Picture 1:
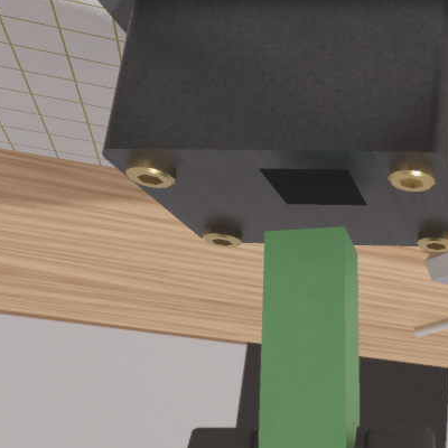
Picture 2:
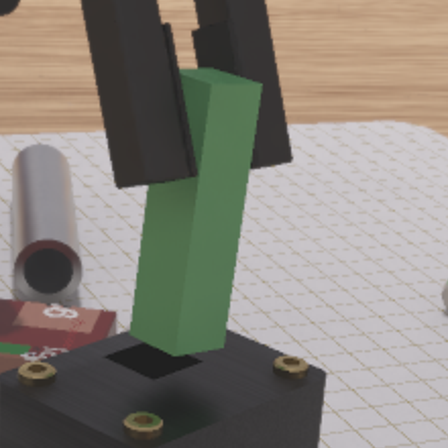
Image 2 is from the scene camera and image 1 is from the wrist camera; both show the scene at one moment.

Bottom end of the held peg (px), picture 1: [313, 243]
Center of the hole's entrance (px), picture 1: [315, 187]
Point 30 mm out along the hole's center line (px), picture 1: [291, 393]
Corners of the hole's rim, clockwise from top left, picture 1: [258, 168], [347, 169], [367, 205], [286, 204]
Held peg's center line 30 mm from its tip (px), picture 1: [311, 443]
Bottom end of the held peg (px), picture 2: [176, 341]
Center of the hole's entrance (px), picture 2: [153, 359]
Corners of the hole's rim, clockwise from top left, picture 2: [102, 356], [153, 339], [203, 361], [153, 380]
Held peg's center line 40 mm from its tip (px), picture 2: [207, 110]
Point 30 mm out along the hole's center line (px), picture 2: [162, 196]
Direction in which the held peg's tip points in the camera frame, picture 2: [-0.17, 0.92, 0.35]
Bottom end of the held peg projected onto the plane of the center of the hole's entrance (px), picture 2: [174, 373]
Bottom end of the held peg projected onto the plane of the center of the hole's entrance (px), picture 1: [317, 205]

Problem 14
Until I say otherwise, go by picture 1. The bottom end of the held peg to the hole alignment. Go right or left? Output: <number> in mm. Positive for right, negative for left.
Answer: -1

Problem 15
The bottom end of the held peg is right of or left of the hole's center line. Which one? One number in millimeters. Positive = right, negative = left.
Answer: 1

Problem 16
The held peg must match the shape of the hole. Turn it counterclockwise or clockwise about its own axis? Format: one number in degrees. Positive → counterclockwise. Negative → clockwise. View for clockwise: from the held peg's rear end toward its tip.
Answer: 4

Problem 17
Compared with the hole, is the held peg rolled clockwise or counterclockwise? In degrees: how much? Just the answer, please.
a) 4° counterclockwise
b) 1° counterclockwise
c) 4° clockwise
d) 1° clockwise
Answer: c

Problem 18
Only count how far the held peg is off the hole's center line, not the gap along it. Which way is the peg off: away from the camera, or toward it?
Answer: away

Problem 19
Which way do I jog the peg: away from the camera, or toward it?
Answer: toward

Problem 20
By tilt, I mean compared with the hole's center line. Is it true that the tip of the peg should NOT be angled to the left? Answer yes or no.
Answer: yes

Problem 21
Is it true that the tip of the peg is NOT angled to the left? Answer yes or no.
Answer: no

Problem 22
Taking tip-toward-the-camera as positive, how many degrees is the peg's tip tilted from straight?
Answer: -2 degrees

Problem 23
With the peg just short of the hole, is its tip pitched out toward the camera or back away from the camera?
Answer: Back away from the camera

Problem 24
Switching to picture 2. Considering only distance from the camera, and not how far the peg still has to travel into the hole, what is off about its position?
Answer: It is too close to the camera
